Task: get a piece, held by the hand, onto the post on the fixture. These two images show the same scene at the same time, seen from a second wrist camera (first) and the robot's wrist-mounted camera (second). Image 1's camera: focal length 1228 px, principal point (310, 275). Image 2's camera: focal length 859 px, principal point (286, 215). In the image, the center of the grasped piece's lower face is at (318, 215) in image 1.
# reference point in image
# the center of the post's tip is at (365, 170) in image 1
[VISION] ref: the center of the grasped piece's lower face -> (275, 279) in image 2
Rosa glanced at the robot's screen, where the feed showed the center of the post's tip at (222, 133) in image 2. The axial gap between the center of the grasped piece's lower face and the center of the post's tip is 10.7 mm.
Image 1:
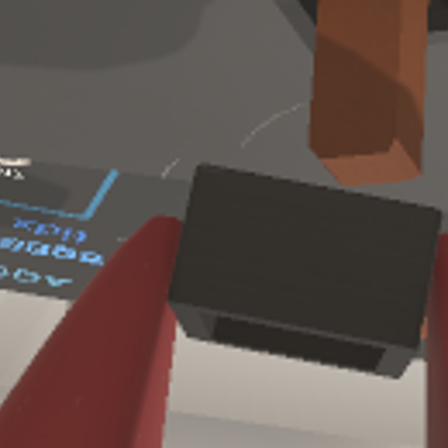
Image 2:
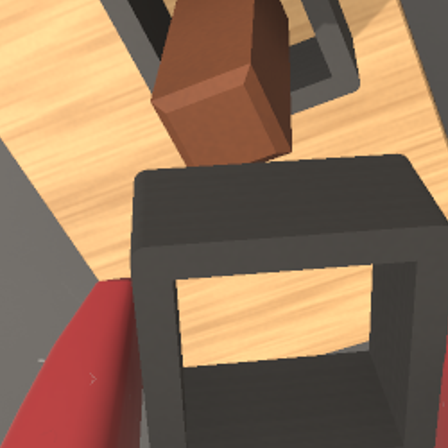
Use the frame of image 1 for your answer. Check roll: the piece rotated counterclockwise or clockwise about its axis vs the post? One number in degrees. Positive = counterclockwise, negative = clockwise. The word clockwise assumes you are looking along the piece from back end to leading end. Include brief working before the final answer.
Across its leading end, its midline runs from (205, 194) to (431, 237)
Matched to the post, that would run from (216, 206) to (427, 225)
So it's rolled about 22° clockwise
So: -22

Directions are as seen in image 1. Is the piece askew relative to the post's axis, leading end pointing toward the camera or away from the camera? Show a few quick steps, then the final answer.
If it were straight, the piece would be seen about 68° from end-on
It's seen about 76° from end-on
Its back end leans 76 - 68 = 8° away from the camera, so its leading end points toward the camera
So: toward

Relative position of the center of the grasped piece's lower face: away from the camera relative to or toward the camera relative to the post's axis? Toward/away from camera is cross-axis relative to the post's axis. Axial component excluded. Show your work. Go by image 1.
Image 1: leading end at (318, 215), post at (365, 170)
Image 2: leading end at (275, 279), post at (222, 133)
Let g be the gap along the axis, d the offset away from image 1's camera, and s the offset to the right in image 1
s ≈ -5.2 mm
In image 1 it looks 5.4 mm out along the axis: 0.91 g + 0.41 d + 0.01 s = 5.4
In image 2 it looks 13.8 mm out along the axis: 0.5 g - 0.86 d + 0.14 s = 13.8
Solving: g = 10.8 mm, d = -10.6 mm
So: toward

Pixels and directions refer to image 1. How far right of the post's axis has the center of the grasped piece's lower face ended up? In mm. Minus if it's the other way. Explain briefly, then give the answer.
Leading end at (318, 215), post at (365, 170)
Gap along the axis ≈ 10.7 mm
Pushed straight on, it lands at (323, 129)
Its miss has a component of 43.7 px left
Scale that way ≈ 8.38 px/mm
Offset = 43.7 / 8.38 = 5.2 mm
So: -5.2
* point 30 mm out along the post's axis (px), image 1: (352, 408)
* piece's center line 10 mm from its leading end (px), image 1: (300, 301)
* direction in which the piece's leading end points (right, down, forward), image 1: [0.19, -0.96, 0.19]
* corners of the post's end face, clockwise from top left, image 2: (165, 113), (243, 84), (276, 153), (202, 179)
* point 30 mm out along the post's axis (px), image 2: (200, 333)
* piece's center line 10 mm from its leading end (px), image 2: (289, 337)
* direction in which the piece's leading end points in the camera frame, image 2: [-0.13, -0.46, 0.88]
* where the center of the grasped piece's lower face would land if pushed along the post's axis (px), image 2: (275, 217)
